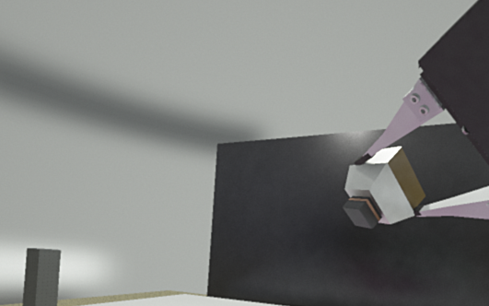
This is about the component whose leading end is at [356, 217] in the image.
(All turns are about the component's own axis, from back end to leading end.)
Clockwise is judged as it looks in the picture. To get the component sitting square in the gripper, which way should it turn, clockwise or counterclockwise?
Counterclockwise
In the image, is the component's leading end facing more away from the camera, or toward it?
Toward
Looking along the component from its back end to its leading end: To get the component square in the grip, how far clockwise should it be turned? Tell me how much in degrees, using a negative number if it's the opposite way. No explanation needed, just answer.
18
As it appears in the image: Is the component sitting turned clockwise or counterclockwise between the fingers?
Clockwise
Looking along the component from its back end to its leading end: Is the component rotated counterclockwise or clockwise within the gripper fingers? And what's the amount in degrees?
Counterclockwise, 18 degrees
